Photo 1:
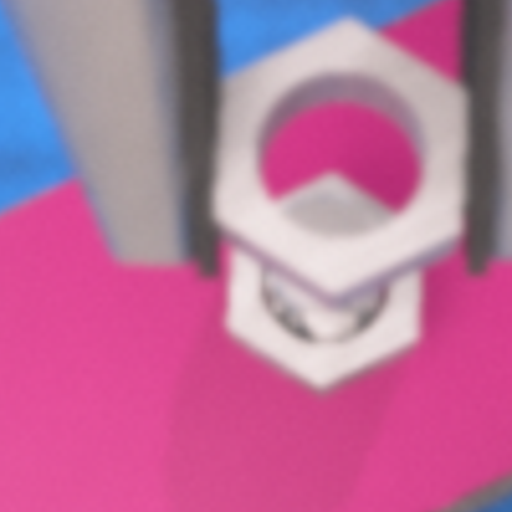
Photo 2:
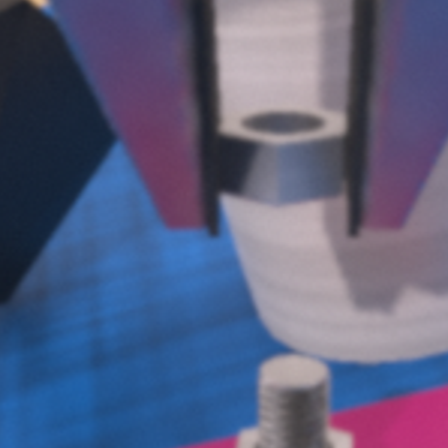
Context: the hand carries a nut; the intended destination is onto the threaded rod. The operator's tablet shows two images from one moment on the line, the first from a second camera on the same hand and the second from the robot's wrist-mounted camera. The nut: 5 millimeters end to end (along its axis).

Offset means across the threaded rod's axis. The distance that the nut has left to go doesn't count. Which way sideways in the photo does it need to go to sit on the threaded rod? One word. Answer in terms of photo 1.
left

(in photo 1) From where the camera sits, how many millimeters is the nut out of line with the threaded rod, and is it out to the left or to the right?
0.9 mm, to the right

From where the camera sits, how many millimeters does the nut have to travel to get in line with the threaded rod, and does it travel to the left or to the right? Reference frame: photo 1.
0.9 mm, to the left
